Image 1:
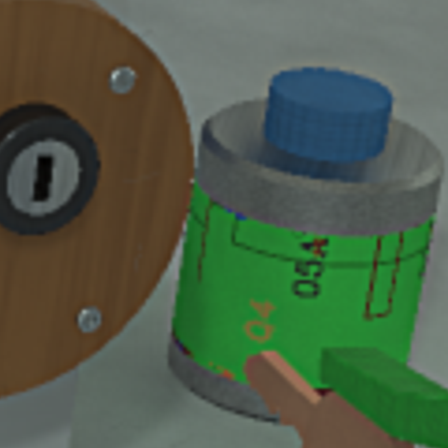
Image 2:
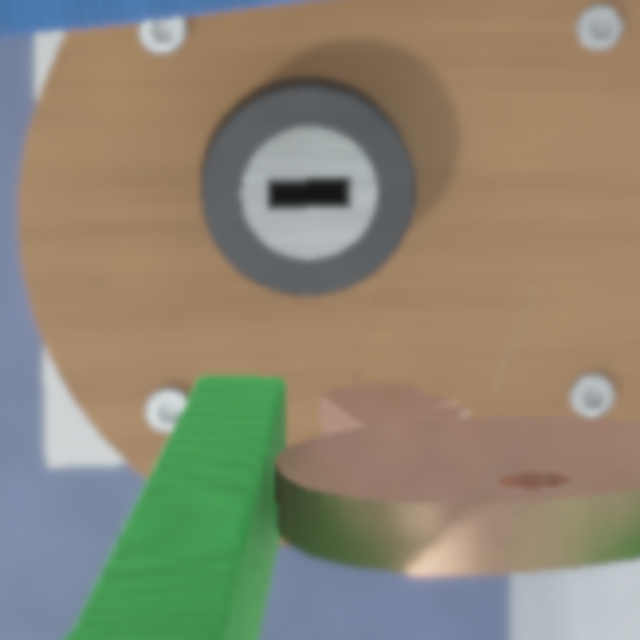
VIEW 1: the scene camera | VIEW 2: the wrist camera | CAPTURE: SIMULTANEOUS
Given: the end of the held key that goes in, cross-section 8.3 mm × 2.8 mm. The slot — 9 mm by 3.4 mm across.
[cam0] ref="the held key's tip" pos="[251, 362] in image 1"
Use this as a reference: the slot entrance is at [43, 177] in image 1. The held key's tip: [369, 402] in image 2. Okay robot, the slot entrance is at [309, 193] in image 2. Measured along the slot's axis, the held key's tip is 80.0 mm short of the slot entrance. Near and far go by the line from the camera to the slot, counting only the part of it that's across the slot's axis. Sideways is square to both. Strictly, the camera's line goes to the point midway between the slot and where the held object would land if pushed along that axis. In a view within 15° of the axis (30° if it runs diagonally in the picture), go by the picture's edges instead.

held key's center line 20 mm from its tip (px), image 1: [319, 430]
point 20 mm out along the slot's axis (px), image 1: [89, 220]
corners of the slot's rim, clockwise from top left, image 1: [37, 154], [54, 153], [48, 200], [31, 201]
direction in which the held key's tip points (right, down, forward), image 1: [-0.47, -0.61, 0.64]
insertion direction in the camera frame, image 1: [-0.36, -0.50, 0.79]
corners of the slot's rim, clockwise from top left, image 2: [266, 178], [351, 176], [351, 208], [267, 209]
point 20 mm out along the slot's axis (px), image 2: [320, 235]
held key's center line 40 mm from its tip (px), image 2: [543, 520]
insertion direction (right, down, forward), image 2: [-0.16, -0.18, 0.97]
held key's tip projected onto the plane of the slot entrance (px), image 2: [309, 176]
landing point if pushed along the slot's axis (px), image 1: [52, 177]
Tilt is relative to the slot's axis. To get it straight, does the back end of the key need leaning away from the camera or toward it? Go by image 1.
Toward the camera
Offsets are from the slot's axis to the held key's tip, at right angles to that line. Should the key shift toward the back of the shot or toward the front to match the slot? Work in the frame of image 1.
Toward the front
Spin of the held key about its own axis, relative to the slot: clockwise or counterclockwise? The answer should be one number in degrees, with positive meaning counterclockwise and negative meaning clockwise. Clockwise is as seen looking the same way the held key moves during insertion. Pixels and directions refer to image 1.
0
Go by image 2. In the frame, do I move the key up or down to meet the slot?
down
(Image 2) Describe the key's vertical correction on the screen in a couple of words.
Move it down
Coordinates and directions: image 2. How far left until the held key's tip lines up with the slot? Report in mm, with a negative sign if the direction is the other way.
0
